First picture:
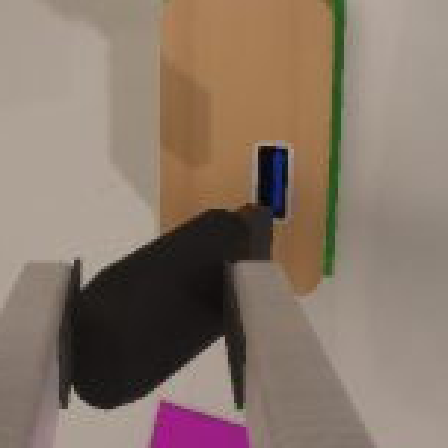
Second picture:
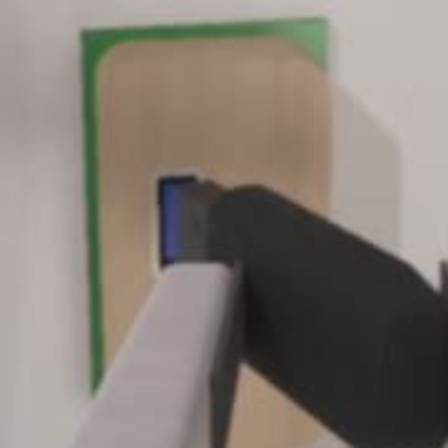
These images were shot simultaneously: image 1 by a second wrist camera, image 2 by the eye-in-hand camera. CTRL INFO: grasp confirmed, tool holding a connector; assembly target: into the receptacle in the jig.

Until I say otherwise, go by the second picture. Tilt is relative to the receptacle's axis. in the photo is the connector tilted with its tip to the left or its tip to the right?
left
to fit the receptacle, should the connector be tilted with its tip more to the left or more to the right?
right
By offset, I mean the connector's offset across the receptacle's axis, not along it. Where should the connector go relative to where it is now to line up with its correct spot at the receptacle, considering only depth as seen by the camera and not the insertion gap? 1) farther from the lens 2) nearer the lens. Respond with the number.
1
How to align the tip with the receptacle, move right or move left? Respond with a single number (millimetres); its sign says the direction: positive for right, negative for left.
-1.5
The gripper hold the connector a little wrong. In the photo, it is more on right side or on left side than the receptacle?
Right side
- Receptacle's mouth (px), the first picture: (272, 182)
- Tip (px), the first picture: (259, 241)
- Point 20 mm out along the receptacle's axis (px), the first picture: (262, 219)
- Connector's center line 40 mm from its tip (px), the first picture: (119, 337)
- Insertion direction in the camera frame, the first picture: [0.17, -0.18, 0.97]
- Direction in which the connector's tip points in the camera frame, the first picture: [0.50, -0.16, 0.85]
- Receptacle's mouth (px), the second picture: (178, 223)
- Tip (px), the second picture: (193, 232)
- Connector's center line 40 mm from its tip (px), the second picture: (387, 360)
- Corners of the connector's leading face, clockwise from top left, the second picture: (173, 184), (210, 177), (212, 280), (175, 287)
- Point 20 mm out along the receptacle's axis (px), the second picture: (191, 281)
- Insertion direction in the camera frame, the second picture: [-0.21, -0.18, 0.96]
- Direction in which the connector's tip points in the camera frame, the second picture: [-0.53, -0.15, 0.83]
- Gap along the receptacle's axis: 16.9 mm
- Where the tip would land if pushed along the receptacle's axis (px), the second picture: (182, 188)
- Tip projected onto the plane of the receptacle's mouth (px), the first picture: (268, 208)
